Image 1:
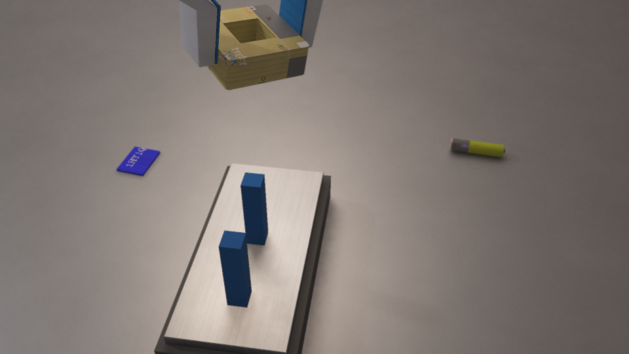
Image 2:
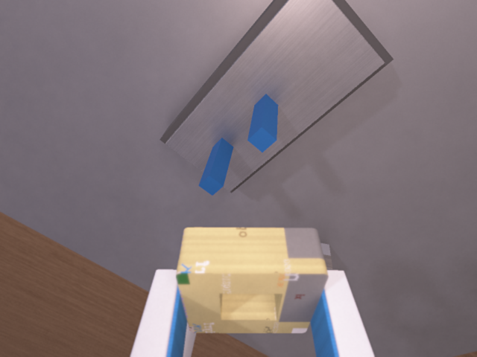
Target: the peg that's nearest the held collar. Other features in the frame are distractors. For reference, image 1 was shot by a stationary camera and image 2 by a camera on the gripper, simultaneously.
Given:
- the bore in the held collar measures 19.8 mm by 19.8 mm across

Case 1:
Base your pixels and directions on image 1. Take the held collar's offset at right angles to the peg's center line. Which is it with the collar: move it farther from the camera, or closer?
Move it farther from the camera, 4.1 mm.
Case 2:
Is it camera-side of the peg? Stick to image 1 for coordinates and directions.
Yes.
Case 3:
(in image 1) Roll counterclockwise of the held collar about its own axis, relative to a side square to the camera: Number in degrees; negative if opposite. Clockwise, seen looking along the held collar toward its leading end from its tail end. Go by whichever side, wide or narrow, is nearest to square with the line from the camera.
30
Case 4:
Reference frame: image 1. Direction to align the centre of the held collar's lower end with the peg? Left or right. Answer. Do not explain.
Left
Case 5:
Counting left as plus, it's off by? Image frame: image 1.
-2.2 mm
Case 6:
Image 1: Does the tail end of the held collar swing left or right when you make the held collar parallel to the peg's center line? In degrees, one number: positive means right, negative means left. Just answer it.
-9
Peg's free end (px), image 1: (252, 179)
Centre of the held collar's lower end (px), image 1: (246, 59)
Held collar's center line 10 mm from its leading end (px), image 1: (248, 42)
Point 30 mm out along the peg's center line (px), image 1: (249, 140)
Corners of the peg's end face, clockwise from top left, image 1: (245, 172), (264, 174), (260, 187), (240, 185)
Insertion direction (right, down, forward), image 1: [0.00, 0.76, 0.66]
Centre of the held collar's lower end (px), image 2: (248, 263)
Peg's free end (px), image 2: (262, 140)
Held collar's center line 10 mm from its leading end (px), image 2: (249, 289)
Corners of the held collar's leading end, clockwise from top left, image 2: (182, 226), (318, 227), (299, 292), (195, 291)
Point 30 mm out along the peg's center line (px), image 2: (258, 169)
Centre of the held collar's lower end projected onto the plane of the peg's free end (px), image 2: (262, 147)
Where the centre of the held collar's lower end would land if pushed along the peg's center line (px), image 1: (256, 183)
